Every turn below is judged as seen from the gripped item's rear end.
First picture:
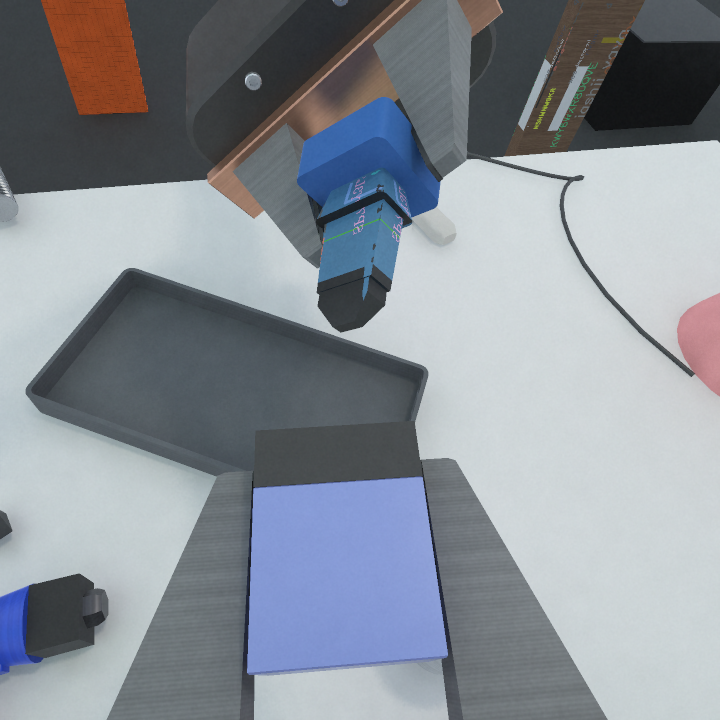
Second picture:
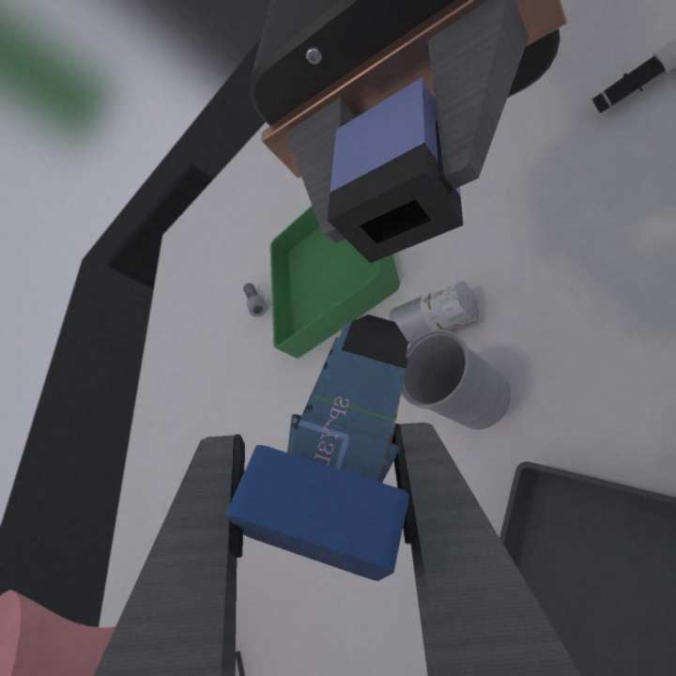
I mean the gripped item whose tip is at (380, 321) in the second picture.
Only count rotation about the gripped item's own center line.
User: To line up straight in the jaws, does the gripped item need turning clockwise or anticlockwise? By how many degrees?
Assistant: Anticlockwise, 1°

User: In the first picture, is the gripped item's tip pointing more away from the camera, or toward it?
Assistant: Toward
